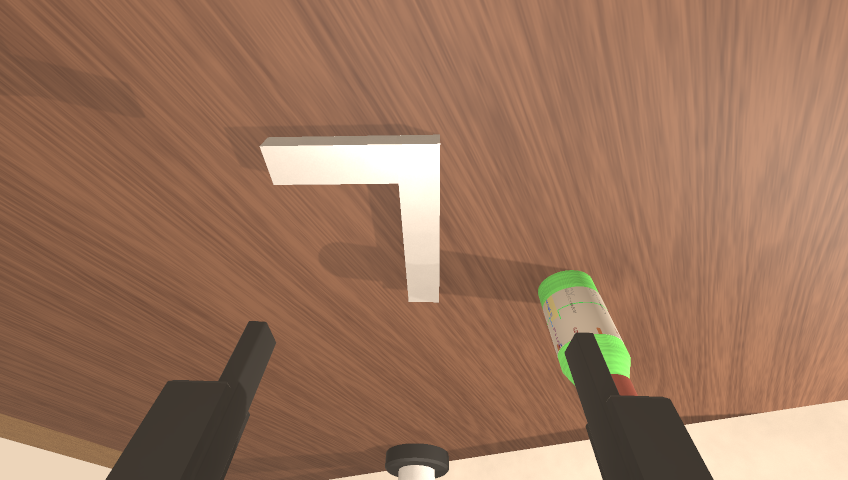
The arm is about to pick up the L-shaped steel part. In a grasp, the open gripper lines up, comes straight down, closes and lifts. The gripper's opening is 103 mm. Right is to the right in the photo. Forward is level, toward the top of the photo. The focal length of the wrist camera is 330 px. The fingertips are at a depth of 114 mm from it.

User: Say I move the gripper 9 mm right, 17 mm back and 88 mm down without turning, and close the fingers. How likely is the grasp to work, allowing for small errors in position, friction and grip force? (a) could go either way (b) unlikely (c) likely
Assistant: a

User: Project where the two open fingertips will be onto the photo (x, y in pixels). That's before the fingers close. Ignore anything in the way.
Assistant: [352, 219] and [529, 225]

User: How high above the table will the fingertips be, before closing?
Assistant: 9 mm

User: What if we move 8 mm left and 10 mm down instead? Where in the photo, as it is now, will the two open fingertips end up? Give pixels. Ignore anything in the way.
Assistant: [260, 308] and [537, 317]

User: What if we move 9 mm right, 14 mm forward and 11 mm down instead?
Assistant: [296, 282] and [595, 293]

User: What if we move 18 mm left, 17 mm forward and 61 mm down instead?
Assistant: [272, 195] and [498, 203]

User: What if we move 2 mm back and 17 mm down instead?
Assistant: [289, 299] and [554, 308]

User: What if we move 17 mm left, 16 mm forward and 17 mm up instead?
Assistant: [170, 353] and [543, 366]

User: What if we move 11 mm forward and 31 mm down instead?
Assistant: [292, 249] and [553, 258]

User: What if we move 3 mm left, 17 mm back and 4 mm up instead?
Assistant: [273, 368] and [549, 377]

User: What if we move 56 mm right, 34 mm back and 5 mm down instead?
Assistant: [431, 370] and [674, 379]
